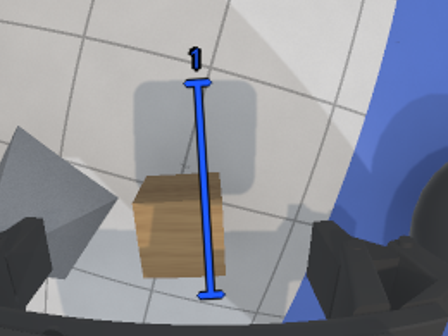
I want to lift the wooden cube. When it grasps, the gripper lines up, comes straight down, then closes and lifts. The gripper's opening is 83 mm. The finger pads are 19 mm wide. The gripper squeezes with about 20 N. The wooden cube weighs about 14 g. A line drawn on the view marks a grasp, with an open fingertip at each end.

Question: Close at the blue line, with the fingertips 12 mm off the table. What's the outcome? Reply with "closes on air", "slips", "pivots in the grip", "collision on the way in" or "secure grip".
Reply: secure grip
